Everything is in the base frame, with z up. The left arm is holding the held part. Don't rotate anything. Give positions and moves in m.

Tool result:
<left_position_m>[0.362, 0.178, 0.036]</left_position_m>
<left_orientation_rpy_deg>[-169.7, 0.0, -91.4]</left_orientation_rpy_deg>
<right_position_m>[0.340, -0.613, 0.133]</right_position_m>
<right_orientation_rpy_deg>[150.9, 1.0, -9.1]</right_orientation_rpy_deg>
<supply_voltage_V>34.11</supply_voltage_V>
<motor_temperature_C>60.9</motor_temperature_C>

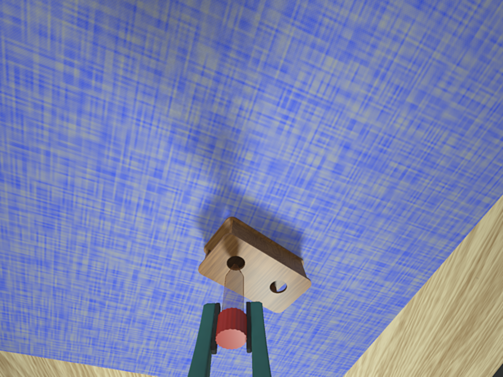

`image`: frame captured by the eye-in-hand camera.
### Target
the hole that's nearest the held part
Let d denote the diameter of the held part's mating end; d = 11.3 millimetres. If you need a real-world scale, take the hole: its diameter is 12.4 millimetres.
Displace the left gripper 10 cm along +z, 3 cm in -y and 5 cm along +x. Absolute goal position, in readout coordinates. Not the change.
[0.412, 0.148, 0.136]
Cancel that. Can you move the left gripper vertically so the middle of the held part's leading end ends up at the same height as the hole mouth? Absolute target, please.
[0.362, 0.178, 0.034]
